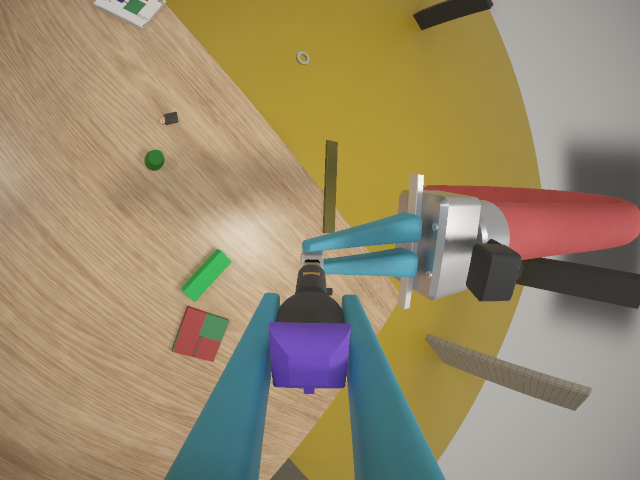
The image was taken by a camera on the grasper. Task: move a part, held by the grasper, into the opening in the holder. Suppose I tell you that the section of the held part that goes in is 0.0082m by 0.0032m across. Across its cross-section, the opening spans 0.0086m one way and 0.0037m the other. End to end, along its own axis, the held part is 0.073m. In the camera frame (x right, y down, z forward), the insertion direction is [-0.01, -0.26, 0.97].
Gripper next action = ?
Move the part 7.9 mm away from the camera. Then push it straight in.
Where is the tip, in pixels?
(311, 265)
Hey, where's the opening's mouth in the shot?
(312, 262)
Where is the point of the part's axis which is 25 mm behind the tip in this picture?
(311, 287)
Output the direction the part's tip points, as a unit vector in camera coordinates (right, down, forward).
[-0.02, -0.26, 0.97]
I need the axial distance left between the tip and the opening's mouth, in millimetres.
27.0
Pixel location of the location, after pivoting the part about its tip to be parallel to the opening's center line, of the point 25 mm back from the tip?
(311, 287)
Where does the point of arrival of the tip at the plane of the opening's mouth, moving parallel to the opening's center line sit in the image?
(312, 248)
